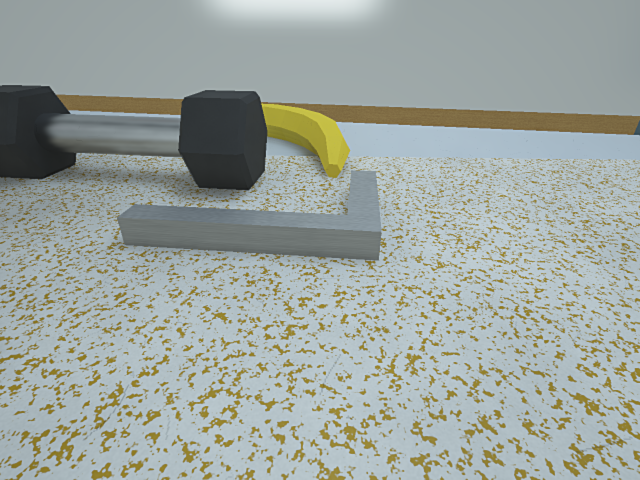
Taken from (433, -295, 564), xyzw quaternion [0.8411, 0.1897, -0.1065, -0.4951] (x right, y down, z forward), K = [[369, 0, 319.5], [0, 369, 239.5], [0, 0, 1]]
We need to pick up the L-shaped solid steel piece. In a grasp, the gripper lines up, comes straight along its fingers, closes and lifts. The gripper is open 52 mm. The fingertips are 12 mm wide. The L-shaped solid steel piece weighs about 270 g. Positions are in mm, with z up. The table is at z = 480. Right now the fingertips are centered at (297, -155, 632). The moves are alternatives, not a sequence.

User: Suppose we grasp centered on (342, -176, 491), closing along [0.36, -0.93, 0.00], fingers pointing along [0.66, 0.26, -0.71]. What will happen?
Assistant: It's held firmly, and lifts cleanly.

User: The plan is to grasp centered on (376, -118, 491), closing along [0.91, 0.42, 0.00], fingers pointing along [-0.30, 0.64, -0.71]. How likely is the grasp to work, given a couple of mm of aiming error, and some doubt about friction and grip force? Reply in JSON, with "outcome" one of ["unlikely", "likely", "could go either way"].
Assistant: {"outcome": "likely"}

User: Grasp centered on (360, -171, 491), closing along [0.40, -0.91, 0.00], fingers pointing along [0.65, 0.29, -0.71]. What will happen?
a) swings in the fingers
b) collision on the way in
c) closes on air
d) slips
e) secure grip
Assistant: e

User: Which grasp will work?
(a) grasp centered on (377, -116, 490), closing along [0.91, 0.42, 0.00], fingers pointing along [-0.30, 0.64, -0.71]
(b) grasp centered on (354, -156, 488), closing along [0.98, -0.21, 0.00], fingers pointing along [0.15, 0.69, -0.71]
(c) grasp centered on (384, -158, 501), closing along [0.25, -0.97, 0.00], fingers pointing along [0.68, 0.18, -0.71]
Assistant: (a)
